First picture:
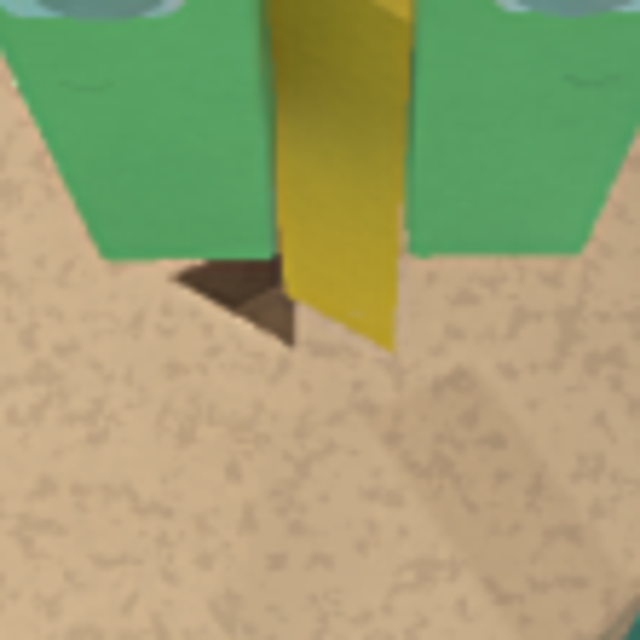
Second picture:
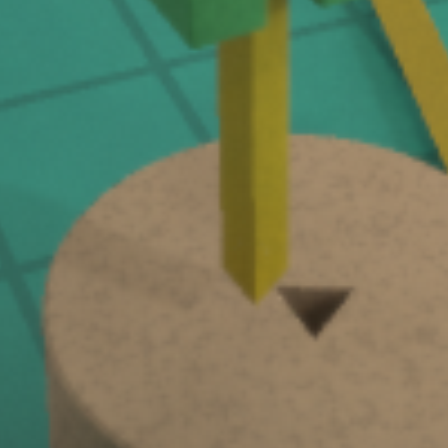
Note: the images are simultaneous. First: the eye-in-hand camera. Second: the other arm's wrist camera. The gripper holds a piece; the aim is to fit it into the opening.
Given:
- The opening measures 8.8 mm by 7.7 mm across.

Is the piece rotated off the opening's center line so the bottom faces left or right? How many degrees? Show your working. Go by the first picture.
Bottom at (357,293)
30 mm back along its center line: (356,146)
If it were straight, that would be at (358,104)
The difference has a component of 3.8 px left
At about 20.53 px/mm, that's 3.8 / 20.53 = 0.2 mm
Its rear end leans asin(0.2 / 30) = 0° that way
So: 0°
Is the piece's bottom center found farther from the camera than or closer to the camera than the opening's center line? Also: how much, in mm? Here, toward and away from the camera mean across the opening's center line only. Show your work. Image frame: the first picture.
The first picture: bottom at (357,293), opening at (255,278)
The second picture: bottom at (255,280), opening at (314,303)
Let g be the gap along the axis, d the offset away from the first picture's camera, and s the offset to the right in the first picture
s ≈ 6.1 mm
In the first picture it looks -1.5 mm out along the axis: 0.31 g + 0.95 d - 0.05 s = -1.5
In the second picture it looks 2.0 mm out along the axis: 0.71 g - 0.57 d - 0.42 s = 2.0
Solving: g = 4.3 mm, d = -2.7 mm
So: Closer, 2.7 mm
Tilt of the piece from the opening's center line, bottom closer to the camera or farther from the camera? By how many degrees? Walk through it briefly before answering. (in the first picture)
Bottom at (357,293)
30 mm back along its center line: (356,146)
If it were straight, that would be at (358,104)
The difference has a component of 41.3 px closer to the camera
At about 19.56 px/mm, that's 41.3 / 19.56 = 2.1 mm
Its rear end leans asin(2.1 / 30) = 4° that way, so its bottom points farther from the camera
So: Farther, 4°
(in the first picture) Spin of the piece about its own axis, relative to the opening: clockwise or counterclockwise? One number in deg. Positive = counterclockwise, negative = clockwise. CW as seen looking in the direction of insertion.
1
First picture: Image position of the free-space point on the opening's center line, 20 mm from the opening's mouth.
(242,161)
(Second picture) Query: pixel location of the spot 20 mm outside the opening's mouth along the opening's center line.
(322,165)
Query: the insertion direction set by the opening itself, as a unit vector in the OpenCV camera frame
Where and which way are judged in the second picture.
[-0.01, 0.82, 0.57]
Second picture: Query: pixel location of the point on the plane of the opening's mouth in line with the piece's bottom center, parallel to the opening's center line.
(254,308)
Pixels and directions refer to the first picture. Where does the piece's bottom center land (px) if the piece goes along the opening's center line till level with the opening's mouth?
(357,315)
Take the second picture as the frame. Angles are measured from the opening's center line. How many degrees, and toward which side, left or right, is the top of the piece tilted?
2 degrees, left
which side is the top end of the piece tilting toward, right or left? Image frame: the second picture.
left
